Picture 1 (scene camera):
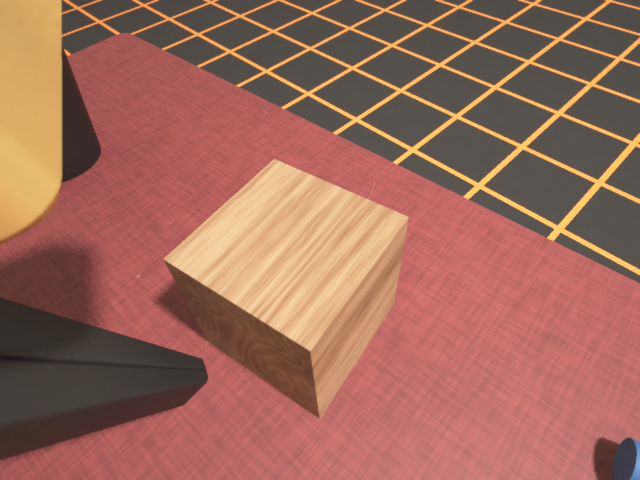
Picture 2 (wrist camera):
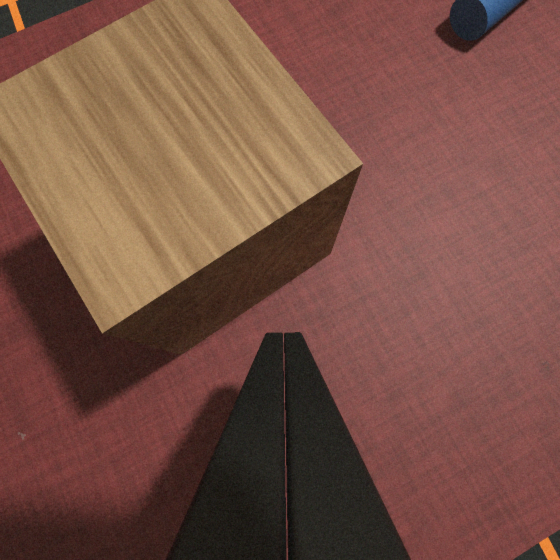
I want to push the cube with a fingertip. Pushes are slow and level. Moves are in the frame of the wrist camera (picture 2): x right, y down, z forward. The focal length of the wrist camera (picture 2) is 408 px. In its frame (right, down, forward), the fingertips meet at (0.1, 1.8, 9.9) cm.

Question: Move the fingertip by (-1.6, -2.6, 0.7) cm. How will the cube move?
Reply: It slides along with almost no turn.
